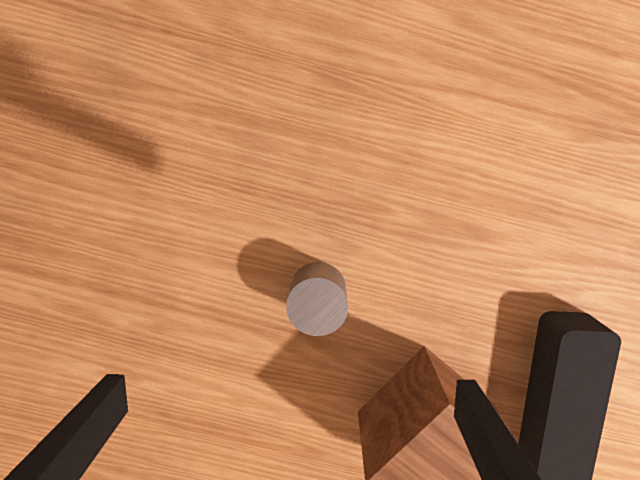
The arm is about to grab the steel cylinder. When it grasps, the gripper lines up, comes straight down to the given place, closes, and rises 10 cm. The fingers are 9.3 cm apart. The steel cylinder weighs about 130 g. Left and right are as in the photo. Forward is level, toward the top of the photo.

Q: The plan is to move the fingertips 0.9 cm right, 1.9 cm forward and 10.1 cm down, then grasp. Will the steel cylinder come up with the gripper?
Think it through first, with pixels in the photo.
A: Open fingertips: [229, 243] and [420, 245]
Their height above the table: 1.0 cm
Way in: clear.
Between the pads: nothing. They close 0.6 cm to the side of it.
Answer: No
